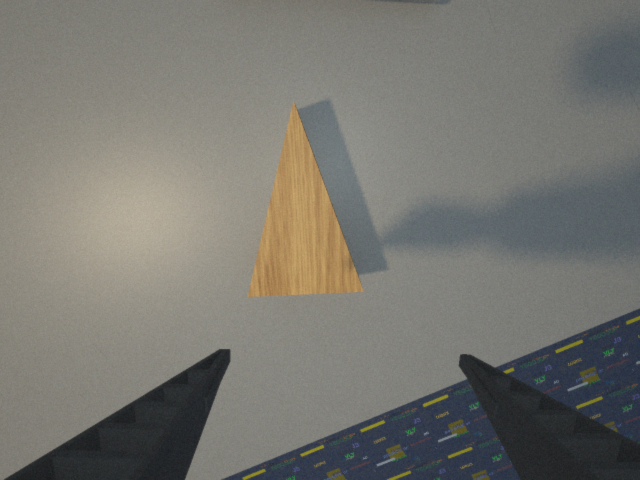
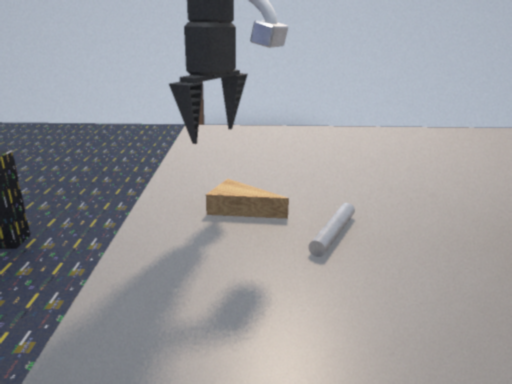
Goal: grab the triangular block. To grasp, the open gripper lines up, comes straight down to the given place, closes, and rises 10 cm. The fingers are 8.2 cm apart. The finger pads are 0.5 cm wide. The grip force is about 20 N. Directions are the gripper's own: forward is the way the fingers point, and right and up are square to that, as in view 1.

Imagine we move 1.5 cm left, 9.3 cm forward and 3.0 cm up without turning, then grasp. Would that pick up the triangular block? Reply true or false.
true

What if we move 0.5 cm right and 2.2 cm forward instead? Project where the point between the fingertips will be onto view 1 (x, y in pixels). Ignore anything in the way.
(353, 328)

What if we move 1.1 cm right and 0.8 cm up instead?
(376, 337)

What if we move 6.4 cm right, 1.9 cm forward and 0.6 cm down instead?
(495, 347)

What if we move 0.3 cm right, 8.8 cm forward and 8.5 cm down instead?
(335, 399)

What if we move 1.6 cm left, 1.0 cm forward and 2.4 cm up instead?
(303, 284)

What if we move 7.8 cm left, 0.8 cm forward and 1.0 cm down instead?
(140, 364)

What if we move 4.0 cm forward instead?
(339, 310)
